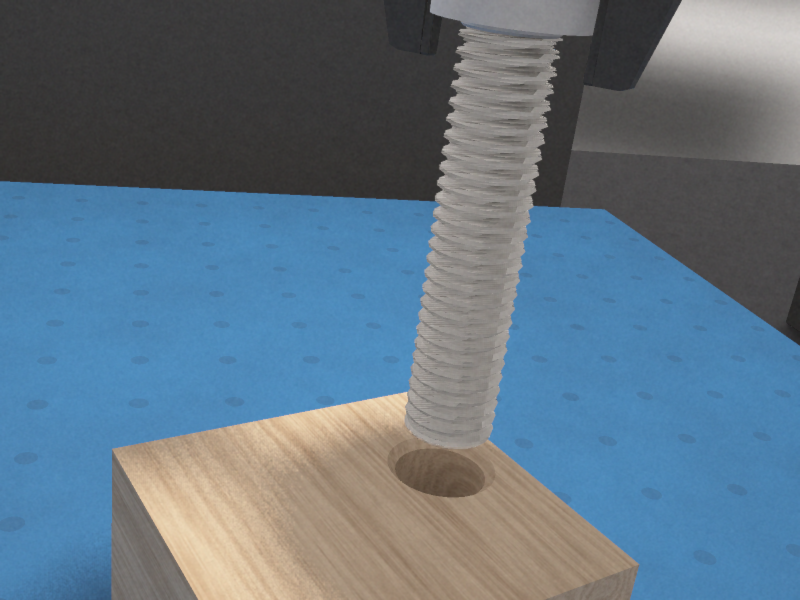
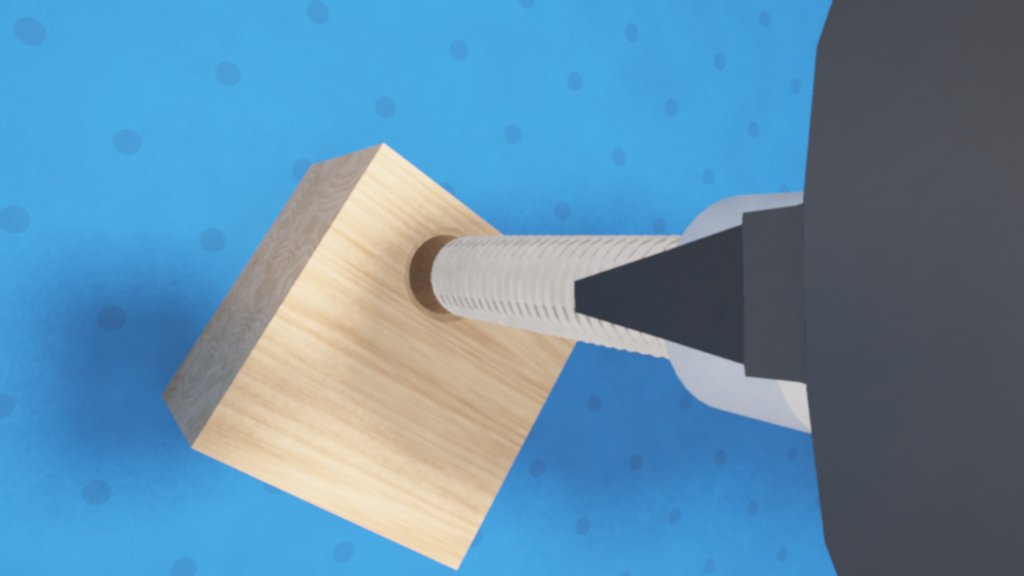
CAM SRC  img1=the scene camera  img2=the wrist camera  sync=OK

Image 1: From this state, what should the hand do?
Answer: It's lined up and straight, so guide it straight in.
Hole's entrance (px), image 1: [441, 465]
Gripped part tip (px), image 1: [447, 427]
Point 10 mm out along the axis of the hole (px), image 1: [447, 426]
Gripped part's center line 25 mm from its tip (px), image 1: [463, 324]
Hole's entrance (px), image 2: [449, 274]
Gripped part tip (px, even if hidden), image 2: [466, 276]
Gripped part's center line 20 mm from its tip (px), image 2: [507, 280]
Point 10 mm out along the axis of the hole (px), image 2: [467, 276]
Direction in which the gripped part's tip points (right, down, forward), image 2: [-0.51, -0.06, 0.86]
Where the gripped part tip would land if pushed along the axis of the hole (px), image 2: [448, 274]
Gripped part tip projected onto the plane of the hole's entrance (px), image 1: [441, 465]
